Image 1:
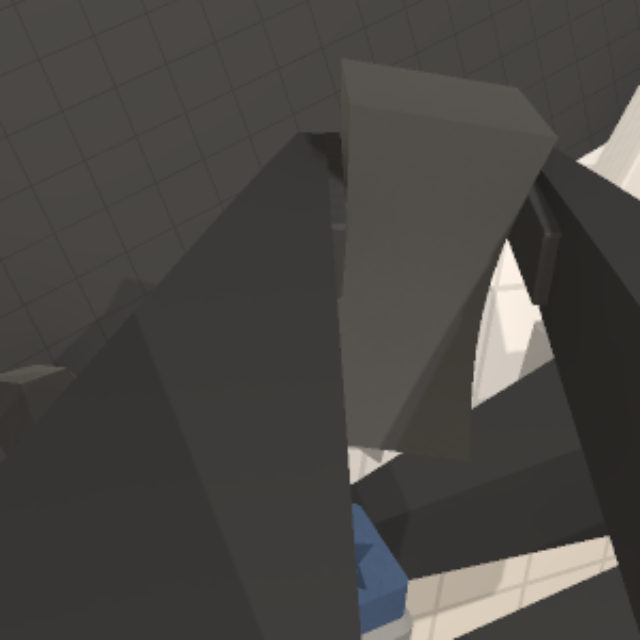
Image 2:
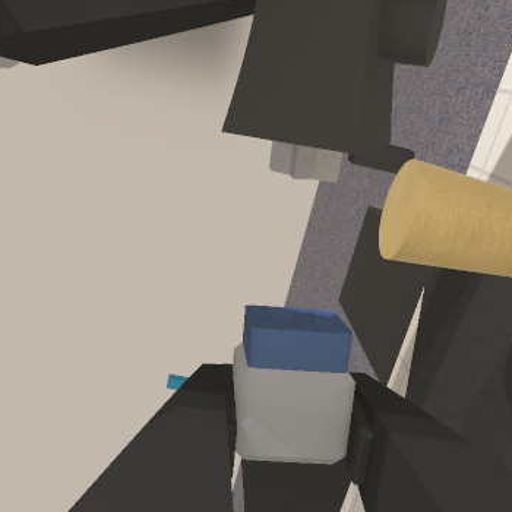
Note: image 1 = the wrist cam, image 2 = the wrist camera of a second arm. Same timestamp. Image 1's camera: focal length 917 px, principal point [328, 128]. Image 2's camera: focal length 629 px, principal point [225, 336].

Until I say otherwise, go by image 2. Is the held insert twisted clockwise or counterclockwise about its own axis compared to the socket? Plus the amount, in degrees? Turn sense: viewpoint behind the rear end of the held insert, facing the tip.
clockwise, 26 degrees

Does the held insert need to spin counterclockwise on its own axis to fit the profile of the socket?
yes

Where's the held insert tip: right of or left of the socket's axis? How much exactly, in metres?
left, 0.0008 m

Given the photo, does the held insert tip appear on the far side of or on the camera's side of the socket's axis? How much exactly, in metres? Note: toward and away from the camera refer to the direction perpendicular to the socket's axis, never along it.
camera's side, 0.0028 m

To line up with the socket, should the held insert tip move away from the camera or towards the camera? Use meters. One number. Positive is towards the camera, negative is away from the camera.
-0.0028

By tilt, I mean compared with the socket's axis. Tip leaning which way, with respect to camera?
Away from the camera.

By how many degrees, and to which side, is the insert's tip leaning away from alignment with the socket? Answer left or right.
3 degrees, left
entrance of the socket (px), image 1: [333, 560]
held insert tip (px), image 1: [364, 436]
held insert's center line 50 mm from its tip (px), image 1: [438, 107]
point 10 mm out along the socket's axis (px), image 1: [337, 512]
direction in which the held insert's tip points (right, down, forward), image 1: [-0.18, 0.93, 0.31]
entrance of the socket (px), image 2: [295, 318]
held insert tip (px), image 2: [305, 175]
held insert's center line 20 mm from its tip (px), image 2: [327, 42]
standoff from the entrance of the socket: 0.0249 m
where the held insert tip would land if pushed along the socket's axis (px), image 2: [290, 321]
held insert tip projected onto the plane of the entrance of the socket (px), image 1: [351, 560]

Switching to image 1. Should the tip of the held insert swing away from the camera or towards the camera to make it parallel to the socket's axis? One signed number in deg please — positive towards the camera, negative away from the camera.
-6

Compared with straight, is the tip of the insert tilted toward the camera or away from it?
The tip is tilted 6° toward the camera.

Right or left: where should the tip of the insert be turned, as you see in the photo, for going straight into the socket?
right
